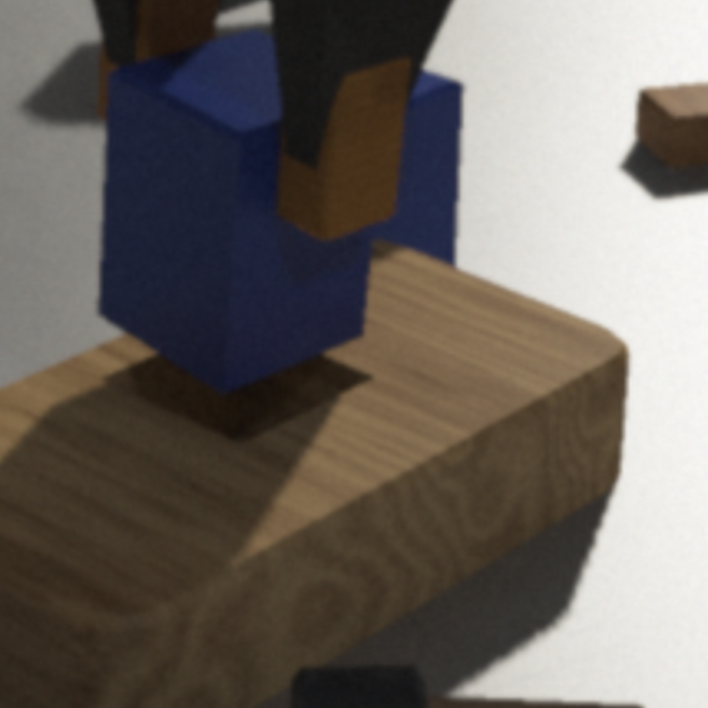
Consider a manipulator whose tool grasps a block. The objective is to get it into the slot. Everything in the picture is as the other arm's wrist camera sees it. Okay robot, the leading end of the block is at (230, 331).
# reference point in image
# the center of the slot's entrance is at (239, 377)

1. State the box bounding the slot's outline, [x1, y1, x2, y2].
[101, 316, 375, 445]

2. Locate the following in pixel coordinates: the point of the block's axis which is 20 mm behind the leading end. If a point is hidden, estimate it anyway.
(240, 197)

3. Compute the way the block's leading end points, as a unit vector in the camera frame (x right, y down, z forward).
[-0.10, 0.89, 0.44]

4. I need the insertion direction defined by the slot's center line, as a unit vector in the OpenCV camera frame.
[-0.04, 0.92, 0.40]

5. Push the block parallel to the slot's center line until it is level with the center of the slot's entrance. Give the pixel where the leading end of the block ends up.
(230, 363)

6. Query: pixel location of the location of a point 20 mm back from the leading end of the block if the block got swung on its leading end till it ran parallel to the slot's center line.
(231, 194)

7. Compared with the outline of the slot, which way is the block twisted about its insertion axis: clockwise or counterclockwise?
It's twisted clockwise.

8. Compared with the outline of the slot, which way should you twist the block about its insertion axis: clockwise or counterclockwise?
Twist it counterclockwise.

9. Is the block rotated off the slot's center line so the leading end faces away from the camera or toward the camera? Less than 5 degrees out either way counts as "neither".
neither

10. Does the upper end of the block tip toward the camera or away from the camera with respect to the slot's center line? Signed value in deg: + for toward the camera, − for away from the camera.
3

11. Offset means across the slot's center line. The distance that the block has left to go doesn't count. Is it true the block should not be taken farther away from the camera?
Yes

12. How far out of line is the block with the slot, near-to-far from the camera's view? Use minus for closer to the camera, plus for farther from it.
+4.0 mm

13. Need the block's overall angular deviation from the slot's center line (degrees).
4

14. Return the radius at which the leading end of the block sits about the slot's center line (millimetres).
4.2
